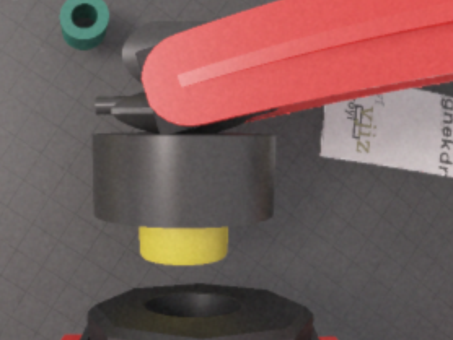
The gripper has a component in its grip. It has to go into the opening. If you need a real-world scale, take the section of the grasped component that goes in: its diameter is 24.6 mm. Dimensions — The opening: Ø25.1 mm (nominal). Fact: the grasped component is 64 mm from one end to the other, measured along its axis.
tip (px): (183, 254)
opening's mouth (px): (192, 303)
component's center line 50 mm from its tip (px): (184, 74)
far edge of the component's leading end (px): (184, 245)
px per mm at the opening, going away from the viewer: 1.0
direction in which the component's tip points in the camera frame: [-0.01, 0.97, 0.25]
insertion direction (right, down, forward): [-0.01, 0.98, 0.18]
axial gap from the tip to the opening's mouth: 1.0 cm
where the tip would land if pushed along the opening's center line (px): (183, 290)
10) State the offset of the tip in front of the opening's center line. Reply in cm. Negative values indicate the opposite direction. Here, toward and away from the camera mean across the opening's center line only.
-1.5
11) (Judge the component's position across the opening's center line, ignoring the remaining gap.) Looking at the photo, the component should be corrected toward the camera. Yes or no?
Yes
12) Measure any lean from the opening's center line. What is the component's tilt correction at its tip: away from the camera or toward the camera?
The tip needs 4° toward the camera.
